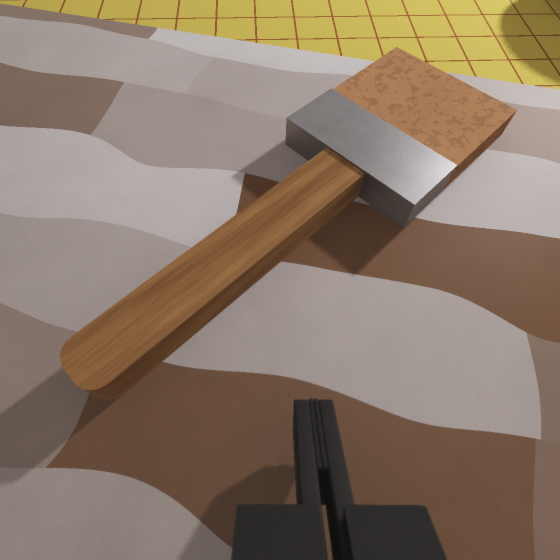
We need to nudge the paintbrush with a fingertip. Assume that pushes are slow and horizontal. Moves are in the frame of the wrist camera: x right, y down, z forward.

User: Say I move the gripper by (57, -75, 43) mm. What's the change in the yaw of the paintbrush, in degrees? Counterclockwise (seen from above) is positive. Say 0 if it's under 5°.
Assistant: 0

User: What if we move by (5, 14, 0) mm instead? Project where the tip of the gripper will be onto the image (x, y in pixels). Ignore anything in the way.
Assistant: (333, 470)

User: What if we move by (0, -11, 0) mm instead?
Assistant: (312, 373)

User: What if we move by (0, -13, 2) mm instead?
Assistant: (311, 363)
